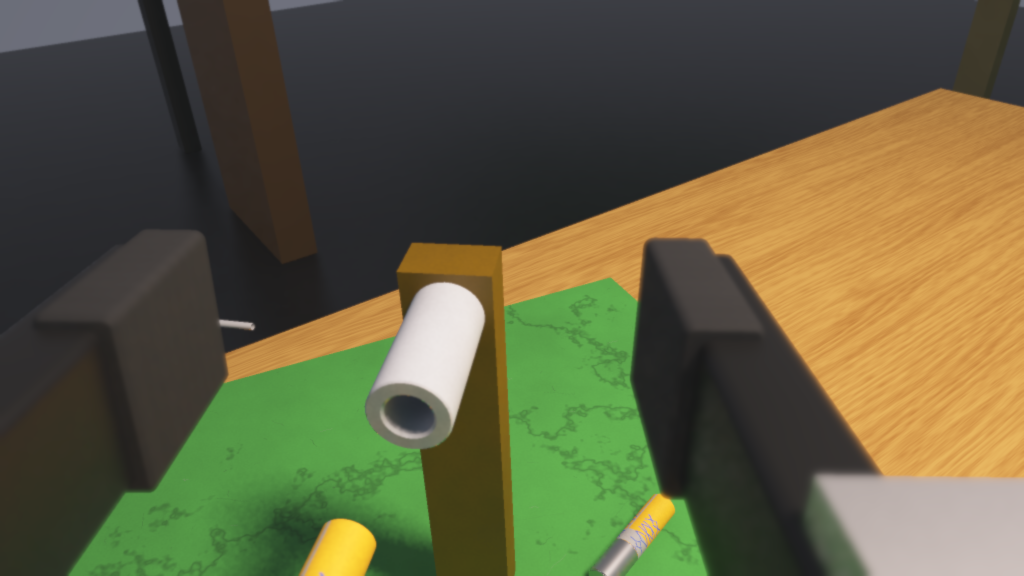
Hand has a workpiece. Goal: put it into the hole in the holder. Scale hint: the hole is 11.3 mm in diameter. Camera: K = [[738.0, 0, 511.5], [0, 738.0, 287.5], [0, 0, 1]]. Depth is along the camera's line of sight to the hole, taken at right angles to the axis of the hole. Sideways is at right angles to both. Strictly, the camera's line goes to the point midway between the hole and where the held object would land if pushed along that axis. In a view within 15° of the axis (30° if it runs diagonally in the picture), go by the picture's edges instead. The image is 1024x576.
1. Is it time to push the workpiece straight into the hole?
No. Tilt the workpiece's rear end 2° right, pivoting on its tip. Shift the workpiece 2 mm right and 3 mm closer to the camera. Then guide it straight in.
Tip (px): (349, 537)
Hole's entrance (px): (408, 417)
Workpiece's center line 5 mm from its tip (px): (339, 559)
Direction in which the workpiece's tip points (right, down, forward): [0.19, -0.53, 0.83]
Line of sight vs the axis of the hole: 45°
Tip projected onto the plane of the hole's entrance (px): (395, 423)
